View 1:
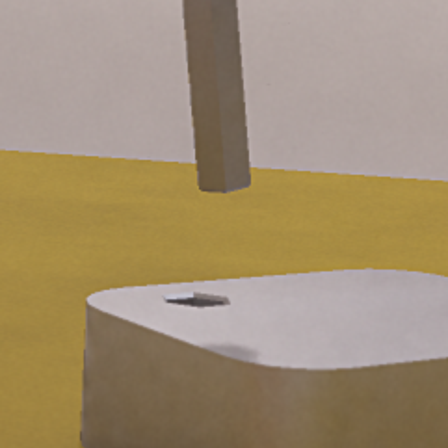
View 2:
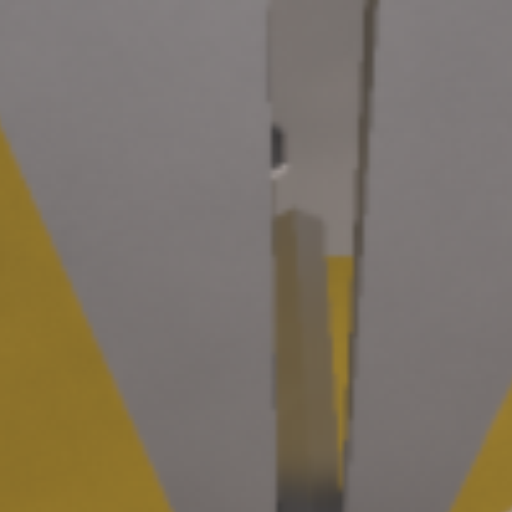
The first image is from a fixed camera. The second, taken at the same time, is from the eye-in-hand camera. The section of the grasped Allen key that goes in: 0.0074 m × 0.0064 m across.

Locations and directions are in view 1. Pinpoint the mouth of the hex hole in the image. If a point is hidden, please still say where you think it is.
(196, 299)
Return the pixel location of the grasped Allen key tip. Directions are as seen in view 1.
(224, 186)
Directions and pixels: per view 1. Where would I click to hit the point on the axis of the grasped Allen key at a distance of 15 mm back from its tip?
(214, 66)
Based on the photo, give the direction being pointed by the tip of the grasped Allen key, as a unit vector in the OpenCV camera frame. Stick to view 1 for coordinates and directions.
[0.08, 0.95, 0.30]
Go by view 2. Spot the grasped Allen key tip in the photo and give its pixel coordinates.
(293, 229)
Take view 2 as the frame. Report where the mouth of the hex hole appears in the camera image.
(253, 151)
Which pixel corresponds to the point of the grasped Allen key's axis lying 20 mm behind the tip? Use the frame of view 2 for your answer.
(302, 375)
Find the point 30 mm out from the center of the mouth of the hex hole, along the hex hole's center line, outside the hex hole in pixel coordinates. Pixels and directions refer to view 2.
(252, 320)
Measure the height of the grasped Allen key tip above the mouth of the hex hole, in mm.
15.0
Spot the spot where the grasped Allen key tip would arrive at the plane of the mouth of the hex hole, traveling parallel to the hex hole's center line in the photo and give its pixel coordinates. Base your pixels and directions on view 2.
(292, 149)
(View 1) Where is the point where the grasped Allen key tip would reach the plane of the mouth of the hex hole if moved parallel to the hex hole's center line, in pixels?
(217, 306)
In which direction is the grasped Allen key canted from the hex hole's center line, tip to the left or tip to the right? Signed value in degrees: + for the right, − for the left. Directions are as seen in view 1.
8
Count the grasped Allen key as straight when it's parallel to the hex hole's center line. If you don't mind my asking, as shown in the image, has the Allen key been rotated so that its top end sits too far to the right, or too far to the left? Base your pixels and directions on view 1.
Its top end sits 8° too far to the left.
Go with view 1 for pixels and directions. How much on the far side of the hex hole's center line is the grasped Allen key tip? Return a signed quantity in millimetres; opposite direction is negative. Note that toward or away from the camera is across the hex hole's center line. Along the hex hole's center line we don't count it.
-3.5
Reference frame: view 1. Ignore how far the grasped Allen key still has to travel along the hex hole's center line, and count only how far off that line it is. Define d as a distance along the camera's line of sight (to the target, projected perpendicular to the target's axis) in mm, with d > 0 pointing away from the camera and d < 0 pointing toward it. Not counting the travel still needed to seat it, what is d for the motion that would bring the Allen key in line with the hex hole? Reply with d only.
3.5
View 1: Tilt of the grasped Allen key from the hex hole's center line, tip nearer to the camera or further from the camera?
further
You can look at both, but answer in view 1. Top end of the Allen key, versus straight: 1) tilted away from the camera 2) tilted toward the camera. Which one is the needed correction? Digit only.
1
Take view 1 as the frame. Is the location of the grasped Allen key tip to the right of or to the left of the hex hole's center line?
right
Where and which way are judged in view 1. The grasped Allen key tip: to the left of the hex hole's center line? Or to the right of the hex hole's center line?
right
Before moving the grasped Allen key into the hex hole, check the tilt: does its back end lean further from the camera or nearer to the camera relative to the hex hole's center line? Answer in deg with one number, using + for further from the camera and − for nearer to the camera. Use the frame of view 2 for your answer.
10
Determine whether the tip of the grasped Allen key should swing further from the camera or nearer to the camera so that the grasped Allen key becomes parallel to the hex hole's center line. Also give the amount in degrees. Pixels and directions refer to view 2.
10° further
